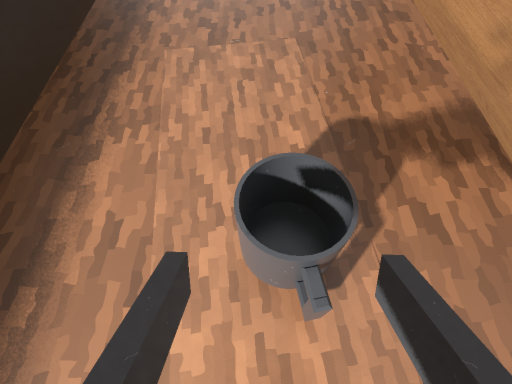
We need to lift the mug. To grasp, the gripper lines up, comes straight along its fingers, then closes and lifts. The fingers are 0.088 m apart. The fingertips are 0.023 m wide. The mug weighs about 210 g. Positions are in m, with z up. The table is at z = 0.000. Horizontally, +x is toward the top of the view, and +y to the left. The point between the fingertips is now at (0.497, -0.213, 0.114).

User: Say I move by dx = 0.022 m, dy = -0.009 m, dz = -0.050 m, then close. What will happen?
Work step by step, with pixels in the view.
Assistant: Open fingertips: (222, 260) and (356, 262)
Their height above the table: 0.064 m
Way in: clear.
The fingers overlap it by 0.013 m from their tips.
Width at the pads: 0.031 m
Once gripped, the pads press on it head-on.
Weight: about 210 g
Center of mass: (291, 233)
The pads can hold that.
Answer: It's held firmly, and lifts cleanly.

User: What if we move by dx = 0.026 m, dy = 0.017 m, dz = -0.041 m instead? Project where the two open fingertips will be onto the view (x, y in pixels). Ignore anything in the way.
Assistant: (181, 249) and (318, 251)

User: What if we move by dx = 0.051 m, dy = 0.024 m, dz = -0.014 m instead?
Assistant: (166, 195) and (311, 196)

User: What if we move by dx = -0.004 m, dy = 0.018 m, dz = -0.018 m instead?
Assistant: (160, 290) and (331, 293)

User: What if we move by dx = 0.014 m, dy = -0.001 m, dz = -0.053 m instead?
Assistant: (211, 273) and (345, 275)

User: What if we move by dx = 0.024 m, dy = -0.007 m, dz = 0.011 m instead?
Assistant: (204, 216) and (389, 218)

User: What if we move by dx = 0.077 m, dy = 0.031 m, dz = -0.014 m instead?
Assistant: (162, 161) and (296, 162)

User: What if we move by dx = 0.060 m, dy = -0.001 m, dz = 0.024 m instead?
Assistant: (196, 141) and (370, 141)
